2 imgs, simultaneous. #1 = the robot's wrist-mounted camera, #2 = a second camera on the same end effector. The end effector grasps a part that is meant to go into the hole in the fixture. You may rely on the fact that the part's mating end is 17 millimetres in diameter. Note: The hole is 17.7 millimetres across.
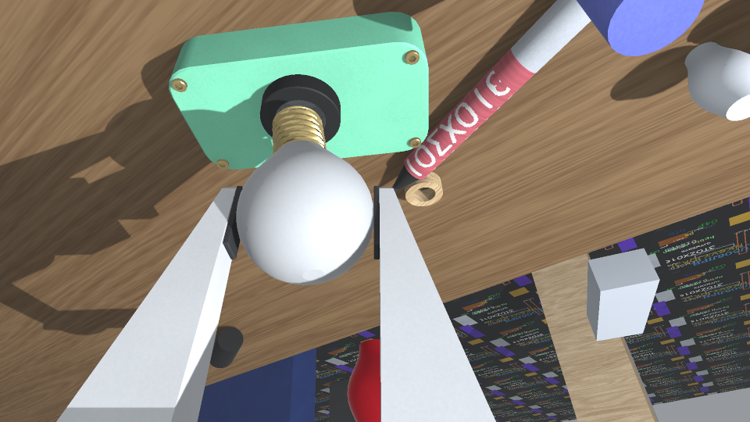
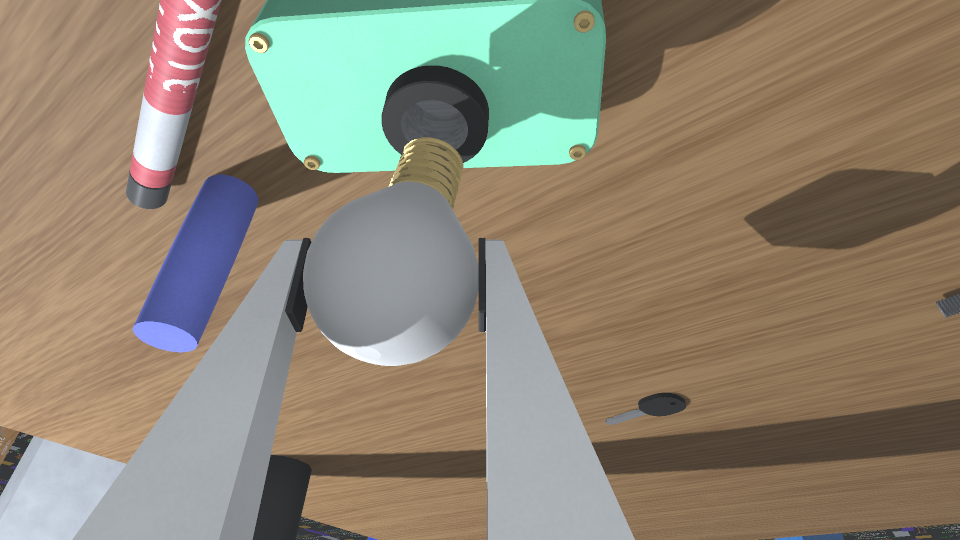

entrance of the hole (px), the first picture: (300, 120)
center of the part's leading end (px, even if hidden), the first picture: (297, 124)
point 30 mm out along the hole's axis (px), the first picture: (296, 184)
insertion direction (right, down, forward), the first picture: [-0.05, -0.79, 0.61]
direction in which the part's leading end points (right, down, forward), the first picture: [-0.18, -0.78, 0.60]
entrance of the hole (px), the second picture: (434, 128)
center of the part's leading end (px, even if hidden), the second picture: (433, 161)
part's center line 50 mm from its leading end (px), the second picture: (379, 319)
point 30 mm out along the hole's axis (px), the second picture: (421, 211)
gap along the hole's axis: 7.5 mm
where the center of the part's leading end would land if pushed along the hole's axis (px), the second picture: (436, 142)
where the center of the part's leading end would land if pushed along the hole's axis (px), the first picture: (298, 109)
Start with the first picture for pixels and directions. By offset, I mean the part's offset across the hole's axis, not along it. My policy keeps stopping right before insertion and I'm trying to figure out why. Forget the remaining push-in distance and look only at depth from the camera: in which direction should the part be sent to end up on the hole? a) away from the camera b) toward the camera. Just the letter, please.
a
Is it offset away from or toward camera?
Toward
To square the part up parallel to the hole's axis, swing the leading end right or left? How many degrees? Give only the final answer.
right, 7°
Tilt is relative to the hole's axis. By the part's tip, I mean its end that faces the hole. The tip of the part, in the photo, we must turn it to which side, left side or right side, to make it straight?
right
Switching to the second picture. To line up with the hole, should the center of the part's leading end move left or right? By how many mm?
left, 1.0 mm
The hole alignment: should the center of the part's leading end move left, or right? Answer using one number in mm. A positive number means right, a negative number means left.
-1.0
